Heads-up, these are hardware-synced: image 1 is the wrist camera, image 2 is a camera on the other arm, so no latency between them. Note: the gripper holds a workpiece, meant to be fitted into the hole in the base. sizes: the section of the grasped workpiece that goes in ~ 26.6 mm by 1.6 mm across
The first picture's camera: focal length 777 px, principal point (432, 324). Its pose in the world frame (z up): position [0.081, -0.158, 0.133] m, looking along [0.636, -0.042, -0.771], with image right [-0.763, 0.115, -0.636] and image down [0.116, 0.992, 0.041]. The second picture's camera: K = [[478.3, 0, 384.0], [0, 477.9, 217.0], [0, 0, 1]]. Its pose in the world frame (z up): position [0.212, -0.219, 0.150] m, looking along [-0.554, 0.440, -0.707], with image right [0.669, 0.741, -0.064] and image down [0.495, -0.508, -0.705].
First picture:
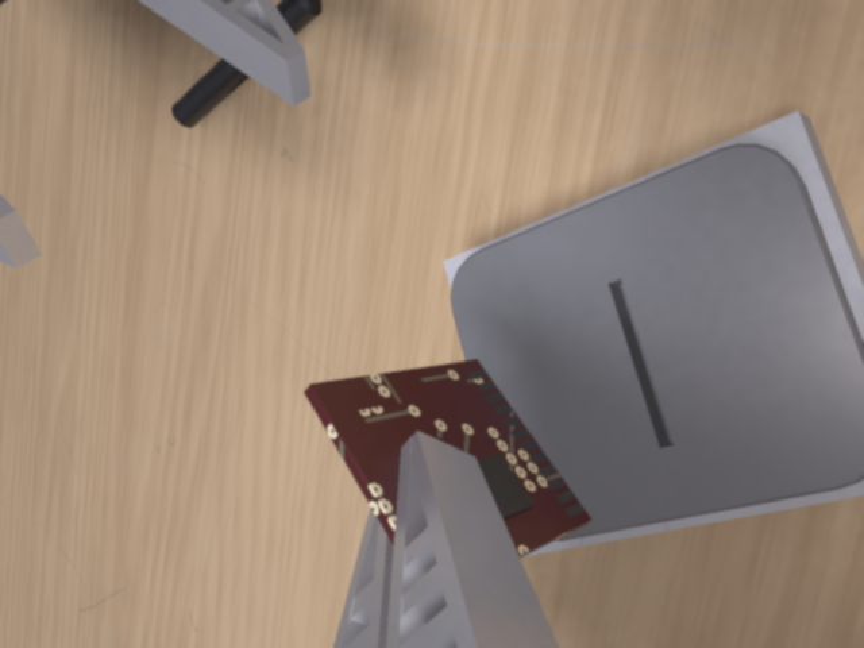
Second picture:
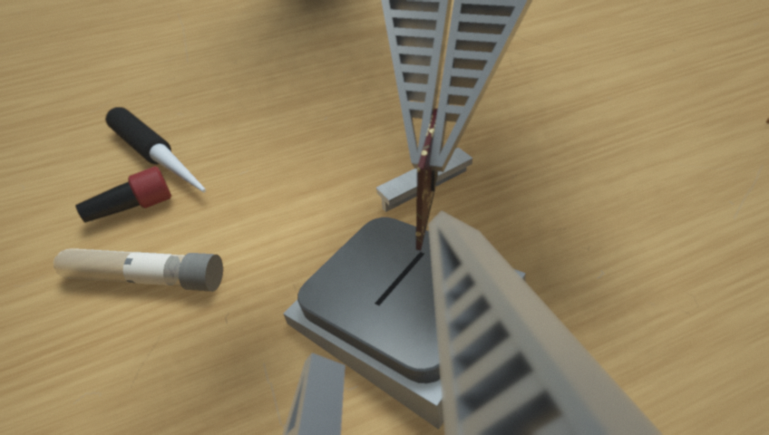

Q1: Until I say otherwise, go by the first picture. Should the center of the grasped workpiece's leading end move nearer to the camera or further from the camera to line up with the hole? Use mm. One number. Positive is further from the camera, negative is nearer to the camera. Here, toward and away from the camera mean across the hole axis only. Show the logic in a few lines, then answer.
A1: The first picture: leading end at (529, 438), hole at (640, 362)
The second picture: leading end at (426, 218), hole at (400, 277)
Let g be the gap along the axis, d the offset away from the first picture's camera, and s the offset downward in the first picture
s ≈ 7.3 mm
In the first picture it looks 15.8 mm out along the axis: 0.29 g + 0.95 d - 0.09 s = 15.8
In the second picture it looks 15.8 mm out along the axis: 0.68 g - 0.55 d + 0.48 s = 15.8
Solving: g = 25.7 mm, d = 9.5 mm
=> -9.5

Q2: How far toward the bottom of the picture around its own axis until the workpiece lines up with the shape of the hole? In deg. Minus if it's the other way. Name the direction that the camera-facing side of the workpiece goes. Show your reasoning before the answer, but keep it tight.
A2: Across its leading end, its midline runs from (474, 362) to (589, 522)
Matched to the hole, that would run from (501, 343) to (557, 536)
So it's rolled about 24° toward the top of the picture
=> 24

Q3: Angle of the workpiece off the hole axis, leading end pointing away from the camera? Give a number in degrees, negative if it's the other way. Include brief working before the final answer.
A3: If it were straight, the workpiece would be seen about 26° from end-on
It's seen about 36° from end-on
Its back end leans 36 - 26 = 10° further from the camera, so its leading end points nearer to the camera
=> -10
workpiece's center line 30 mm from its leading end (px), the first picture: (369, 486)
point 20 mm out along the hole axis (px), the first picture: (596, 368)
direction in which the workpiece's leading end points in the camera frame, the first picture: [0.65, -0.06, 0.75]
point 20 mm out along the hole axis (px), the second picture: (390, 235)
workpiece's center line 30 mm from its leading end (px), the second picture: (429, 138)
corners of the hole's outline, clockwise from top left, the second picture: (420, 251), (425, 253), (379, 306), (374, 303)
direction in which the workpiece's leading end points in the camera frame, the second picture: [0.04, 0.70, 0.72]
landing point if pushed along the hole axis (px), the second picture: (435, 274)
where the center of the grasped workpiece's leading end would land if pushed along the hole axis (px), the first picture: (595, 419)
